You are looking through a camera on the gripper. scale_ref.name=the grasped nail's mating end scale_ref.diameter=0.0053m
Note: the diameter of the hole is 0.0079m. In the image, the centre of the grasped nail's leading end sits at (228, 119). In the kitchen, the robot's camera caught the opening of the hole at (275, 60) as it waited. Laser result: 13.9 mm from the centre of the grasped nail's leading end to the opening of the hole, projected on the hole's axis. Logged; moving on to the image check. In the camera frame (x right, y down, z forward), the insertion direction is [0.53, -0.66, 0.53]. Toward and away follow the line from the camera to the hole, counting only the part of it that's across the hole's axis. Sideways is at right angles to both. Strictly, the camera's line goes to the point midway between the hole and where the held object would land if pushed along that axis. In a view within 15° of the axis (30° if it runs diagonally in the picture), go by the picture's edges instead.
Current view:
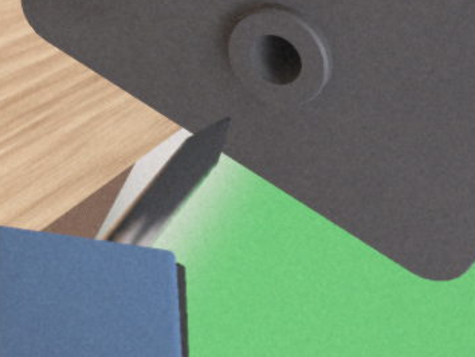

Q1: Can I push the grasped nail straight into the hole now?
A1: Yes. It's lined up and straight, so slide it straight in.
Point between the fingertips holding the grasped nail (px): (63, 295)
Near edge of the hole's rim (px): (290, 42)
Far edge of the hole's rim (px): (261, 77)
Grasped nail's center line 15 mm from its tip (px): (174, 184)
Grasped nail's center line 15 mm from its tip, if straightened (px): (174, 184)
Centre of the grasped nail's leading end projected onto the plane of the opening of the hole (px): (273, 64)
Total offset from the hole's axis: 1 mm
